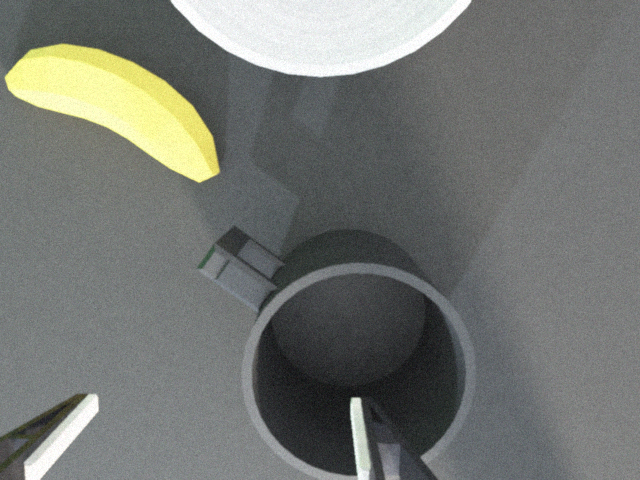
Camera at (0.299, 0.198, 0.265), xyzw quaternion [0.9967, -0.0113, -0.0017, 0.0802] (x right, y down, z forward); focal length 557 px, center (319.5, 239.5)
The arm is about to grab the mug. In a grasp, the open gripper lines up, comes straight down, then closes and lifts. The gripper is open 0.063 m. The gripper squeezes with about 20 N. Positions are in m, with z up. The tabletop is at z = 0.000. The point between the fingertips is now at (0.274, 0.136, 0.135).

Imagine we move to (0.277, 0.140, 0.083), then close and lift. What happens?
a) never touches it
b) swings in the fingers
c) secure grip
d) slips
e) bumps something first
a

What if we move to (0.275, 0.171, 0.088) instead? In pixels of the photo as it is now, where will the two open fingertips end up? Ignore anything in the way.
(149, 236) and (345, 238)

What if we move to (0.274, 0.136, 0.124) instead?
(114, 383) and (348, 386)
